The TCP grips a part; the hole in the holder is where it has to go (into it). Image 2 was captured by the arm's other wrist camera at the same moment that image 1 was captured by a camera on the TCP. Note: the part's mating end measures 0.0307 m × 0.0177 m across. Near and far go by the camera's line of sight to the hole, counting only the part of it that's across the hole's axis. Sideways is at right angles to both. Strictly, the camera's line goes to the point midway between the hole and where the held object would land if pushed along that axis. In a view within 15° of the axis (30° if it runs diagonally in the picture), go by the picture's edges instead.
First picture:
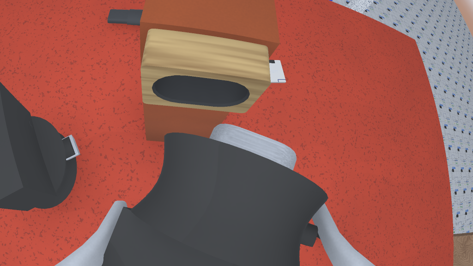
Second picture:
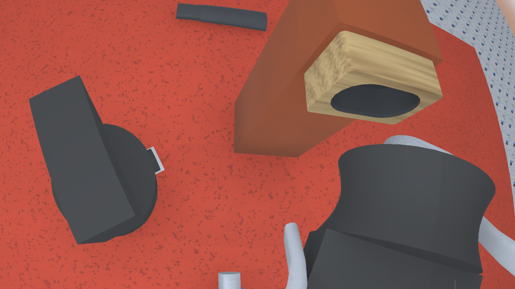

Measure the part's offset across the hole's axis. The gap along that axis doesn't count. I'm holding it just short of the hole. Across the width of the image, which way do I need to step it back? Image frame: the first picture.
To the left.
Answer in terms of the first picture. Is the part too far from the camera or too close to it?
Too far from the camera, by 7 mm.
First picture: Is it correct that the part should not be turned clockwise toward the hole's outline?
No
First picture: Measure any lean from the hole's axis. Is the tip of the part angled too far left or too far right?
Too far right
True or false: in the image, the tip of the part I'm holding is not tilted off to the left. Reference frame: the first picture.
True
